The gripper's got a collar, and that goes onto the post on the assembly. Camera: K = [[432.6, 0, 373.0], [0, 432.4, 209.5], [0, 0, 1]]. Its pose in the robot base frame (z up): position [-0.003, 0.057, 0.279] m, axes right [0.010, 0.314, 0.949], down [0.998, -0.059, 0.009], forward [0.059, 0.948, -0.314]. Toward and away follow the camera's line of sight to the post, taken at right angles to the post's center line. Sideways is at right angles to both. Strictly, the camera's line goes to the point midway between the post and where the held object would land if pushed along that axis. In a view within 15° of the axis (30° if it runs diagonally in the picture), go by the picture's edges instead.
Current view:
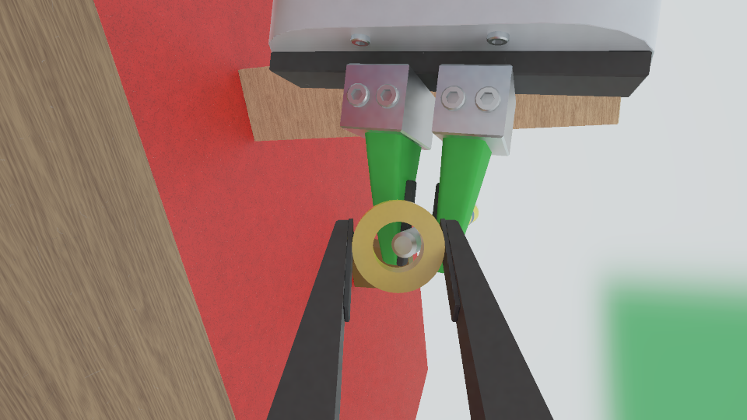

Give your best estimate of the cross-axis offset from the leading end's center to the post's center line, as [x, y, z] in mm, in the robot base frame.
[1.2, 0.0, 0.0]

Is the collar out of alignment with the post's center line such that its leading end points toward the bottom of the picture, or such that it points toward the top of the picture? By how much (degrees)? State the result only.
9° up

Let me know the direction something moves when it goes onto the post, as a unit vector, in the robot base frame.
[0.00, 1.00, 0.02]

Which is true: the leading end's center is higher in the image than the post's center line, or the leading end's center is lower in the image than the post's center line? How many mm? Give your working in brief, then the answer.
Leading end at (397, 243), post at (403, 245)
Gap along the axis ≈ 5.4 mm
Pushed straight on, it lands at (403, 240)
Its miss has a component of 4.3 px toward the top of the picture
Scale that way ≈ 4.04 px/mm
Offset = 4.3 / 4.04 = 1.1 mm
Final answer: 1.1 mm higher

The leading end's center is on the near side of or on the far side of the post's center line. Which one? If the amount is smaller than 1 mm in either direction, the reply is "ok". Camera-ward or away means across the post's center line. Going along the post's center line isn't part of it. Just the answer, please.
ok

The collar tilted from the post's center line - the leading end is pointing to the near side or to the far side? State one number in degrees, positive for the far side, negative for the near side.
17

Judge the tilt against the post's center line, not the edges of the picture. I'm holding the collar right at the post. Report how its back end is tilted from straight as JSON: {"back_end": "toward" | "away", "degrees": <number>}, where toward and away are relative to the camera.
{"back_end": "toward", "degrees": 17}

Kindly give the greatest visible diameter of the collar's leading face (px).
88

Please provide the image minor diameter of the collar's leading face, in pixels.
86

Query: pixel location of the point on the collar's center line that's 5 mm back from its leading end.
(398, 246)

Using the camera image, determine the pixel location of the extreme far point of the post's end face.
(395, 249)

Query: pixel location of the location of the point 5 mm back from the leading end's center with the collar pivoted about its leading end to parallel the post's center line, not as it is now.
(390, 246)

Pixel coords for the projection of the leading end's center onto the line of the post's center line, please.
(396, 248)

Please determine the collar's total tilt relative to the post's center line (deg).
20
